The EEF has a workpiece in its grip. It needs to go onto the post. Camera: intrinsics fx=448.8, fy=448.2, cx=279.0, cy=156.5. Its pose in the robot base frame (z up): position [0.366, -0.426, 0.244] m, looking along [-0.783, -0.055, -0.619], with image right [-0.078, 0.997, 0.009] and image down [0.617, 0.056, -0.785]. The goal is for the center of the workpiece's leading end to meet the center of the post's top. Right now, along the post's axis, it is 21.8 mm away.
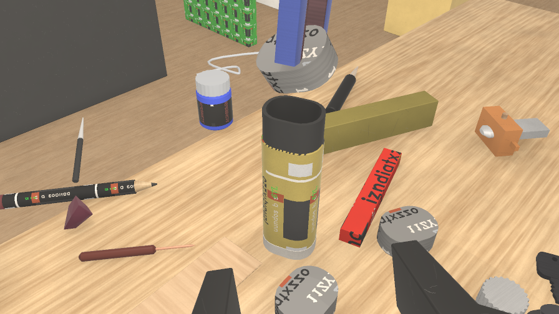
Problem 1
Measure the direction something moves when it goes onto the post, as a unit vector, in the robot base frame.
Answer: [0.00, 0.00, -1.00]
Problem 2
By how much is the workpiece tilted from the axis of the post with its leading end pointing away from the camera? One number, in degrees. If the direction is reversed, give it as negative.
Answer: +15
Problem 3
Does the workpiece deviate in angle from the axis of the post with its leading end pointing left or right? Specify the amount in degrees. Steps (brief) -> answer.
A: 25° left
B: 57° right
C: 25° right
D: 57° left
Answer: Leading end at [303, 70]
10 mm back along its center line: [296, 58]
If it were straight, that would be at [304, 54]
The difference has a component of 7.8 px left
At about 1.8 px/mm, that's 7.8 / 1.8 = 4.3 mm
Its tail end leans asin(4.3 / 10) = 25° that way, so its leading end points right
Answer: C
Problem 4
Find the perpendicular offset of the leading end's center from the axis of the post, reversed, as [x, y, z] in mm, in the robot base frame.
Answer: [7.5, -4.4, 0.0]
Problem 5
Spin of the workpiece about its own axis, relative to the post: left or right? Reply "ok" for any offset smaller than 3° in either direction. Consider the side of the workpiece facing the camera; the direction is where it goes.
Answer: ok
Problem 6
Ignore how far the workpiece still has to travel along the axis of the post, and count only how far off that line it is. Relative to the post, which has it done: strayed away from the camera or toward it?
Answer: away
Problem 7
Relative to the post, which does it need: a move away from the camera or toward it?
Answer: toward
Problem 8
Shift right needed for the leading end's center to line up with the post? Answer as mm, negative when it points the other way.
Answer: -4.5
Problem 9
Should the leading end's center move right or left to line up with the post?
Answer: left
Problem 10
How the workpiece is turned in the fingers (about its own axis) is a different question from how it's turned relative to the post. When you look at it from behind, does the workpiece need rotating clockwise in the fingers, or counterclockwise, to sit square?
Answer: counterclockwise
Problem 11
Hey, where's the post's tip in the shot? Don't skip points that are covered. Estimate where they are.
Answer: [293, 109]
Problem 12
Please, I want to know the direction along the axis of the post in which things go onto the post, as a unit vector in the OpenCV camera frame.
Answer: [-0.01, 0.79, 0.62]
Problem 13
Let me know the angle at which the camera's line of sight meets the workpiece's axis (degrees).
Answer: 52
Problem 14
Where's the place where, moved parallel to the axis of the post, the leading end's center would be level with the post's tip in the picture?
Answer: [301, 103]
